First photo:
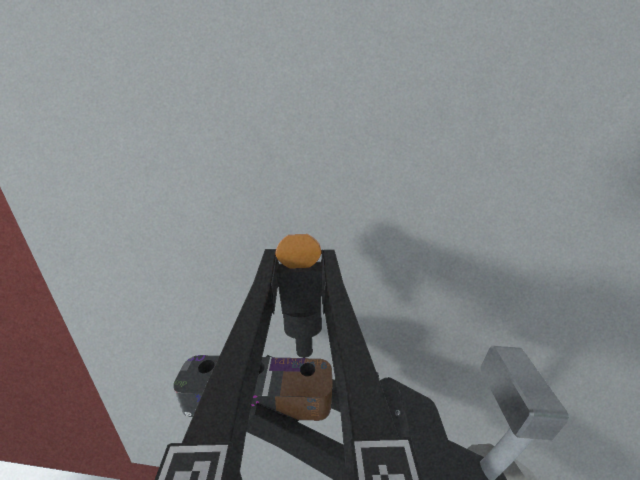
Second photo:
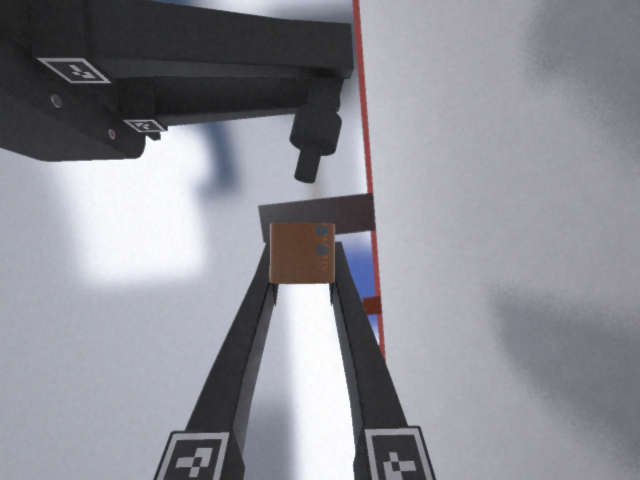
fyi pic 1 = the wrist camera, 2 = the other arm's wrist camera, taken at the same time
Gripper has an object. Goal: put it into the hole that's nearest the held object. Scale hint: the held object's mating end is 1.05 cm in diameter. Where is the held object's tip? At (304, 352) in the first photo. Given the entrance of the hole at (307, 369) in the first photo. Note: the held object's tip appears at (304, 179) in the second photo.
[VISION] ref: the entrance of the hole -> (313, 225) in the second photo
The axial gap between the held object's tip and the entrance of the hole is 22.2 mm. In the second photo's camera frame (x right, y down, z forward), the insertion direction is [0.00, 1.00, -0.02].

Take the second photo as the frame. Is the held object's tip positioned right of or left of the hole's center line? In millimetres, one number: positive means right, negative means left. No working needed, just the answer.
-4.6
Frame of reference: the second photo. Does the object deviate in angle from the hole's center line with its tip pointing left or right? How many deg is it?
Left, 12.8°
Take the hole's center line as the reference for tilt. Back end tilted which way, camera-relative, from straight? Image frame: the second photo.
Away from the camera.
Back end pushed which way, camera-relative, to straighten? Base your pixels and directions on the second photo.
Toward the camera.
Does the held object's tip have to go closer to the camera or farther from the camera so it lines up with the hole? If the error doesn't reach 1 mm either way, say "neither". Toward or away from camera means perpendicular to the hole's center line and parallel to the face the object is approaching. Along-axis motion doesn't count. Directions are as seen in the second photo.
Closer
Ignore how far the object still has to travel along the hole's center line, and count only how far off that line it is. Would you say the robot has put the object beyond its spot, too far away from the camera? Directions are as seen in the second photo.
Yes
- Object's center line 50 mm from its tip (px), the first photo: (300, 279)
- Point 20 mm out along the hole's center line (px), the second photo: (313, 183)
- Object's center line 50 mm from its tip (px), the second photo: (327, 84)
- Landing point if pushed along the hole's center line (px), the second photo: (304, 226)
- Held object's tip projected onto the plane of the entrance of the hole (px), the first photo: (304, 375)
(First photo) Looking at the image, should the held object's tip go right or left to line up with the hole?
Right
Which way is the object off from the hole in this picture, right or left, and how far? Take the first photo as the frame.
Left, 1.9 mm
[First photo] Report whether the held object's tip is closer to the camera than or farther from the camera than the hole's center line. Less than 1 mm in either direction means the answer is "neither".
Closer
